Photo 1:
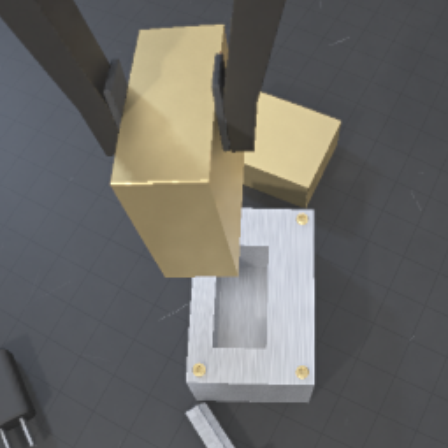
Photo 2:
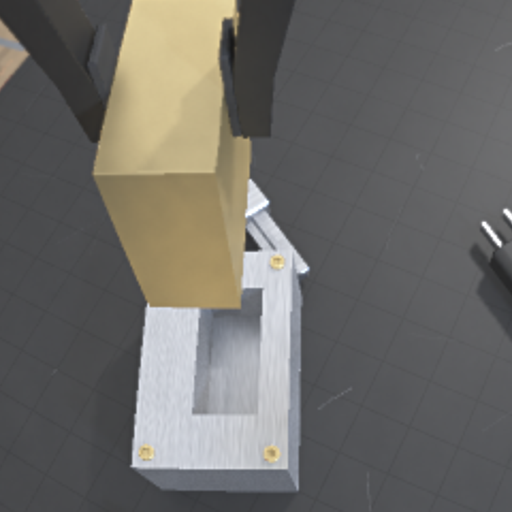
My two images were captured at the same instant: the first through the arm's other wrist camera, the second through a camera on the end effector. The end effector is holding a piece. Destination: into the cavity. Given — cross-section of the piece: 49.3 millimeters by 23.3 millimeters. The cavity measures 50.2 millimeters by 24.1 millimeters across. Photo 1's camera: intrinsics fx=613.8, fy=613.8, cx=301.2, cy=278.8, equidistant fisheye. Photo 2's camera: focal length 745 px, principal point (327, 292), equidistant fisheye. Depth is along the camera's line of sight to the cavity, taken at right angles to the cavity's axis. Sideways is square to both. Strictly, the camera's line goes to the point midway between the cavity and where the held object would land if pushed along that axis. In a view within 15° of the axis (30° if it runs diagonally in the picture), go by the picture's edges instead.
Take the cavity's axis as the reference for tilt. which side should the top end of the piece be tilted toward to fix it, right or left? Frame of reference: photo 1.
right
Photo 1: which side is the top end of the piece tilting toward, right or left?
left
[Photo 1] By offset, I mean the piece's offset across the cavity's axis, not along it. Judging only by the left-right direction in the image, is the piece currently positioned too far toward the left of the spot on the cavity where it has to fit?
Yes
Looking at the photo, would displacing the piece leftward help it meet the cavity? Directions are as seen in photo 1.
No
